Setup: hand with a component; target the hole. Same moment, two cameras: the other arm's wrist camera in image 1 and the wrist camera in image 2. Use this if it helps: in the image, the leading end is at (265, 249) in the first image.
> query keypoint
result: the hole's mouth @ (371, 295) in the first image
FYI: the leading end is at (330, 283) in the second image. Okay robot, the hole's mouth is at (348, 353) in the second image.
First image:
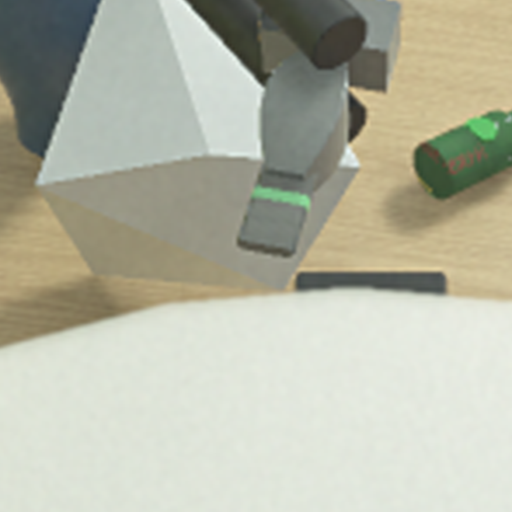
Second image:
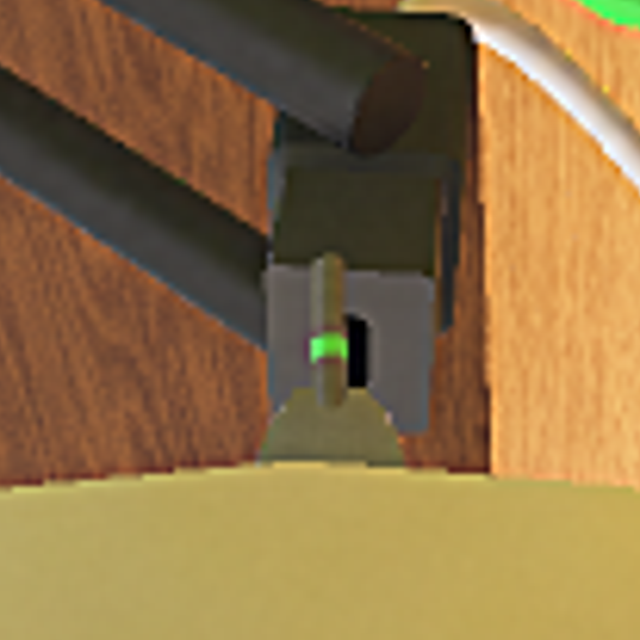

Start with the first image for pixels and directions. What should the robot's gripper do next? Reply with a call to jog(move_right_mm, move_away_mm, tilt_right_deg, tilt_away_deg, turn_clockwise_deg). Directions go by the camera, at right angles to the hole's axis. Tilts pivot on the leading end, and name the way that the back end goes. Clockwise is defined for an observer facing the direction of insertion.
jog(15.1, 0.2, -12, -5, 0)
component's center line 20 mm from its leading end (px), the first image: (299, 140)
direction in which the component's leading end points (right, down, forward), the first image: [-0.21, 0.82, -0.54]
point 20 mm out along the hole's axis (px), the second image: (326, 523)
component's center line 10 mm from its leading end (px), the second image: (330, 387)
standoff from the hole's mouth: 7 mm
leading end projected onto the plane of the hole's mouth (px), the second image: (338, 228)
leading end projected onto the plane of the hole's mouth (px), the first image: (263, 292)
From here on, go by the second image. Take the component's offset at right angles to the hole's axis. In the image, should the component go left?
No
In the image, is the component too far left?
Yes
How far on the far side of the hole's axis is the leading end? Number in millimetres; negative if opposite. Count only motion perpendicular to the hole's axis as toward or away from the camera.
-15
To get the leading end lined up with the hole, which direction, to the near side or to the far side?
far side
